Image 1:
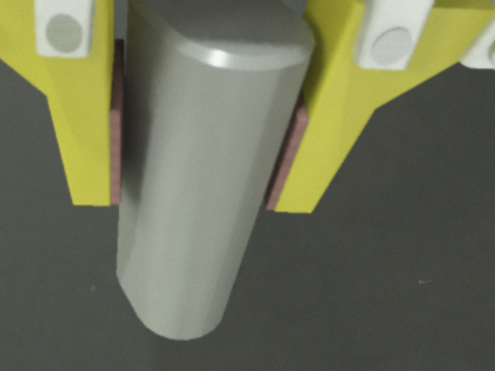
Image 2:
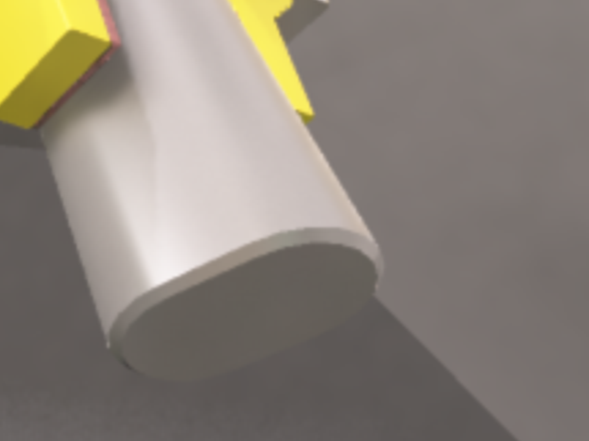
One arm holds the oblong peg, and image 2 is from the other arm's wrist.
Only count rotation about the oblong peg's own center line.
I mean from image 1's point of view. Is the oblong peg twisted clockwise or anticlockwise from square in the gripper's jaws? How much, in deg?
anticlockwise, 26 degrees
